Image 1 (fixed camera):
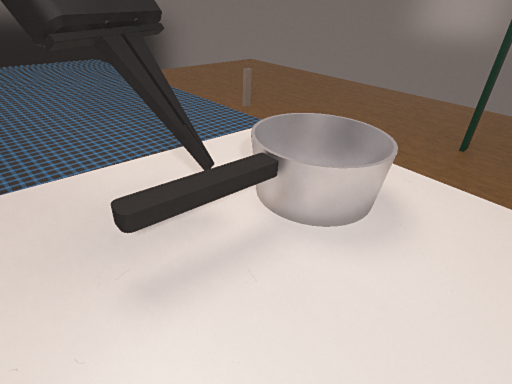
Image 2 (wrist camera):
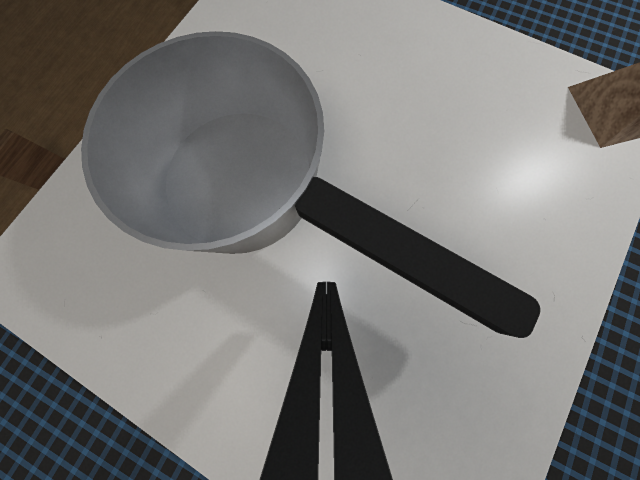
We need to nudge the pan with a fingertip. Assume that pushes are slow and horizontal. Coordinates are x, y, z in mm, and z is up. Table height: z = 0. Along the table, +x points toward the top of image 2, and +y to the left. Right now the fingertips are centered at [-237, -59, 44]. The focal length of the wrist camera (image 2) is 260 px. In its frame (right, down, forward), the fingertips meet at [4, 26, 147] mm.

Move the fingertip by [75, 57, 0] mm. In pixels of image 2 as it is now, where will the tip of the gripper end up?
[236, 165]

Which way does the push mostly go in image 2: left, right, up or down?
up

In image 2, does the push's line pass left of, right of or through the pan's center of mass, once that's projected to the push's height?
Through it

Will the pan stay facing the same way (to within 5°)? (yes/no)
yes

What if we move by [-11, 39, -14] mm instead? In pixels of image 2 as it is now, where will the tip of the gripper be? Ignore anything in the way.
[263, 305]
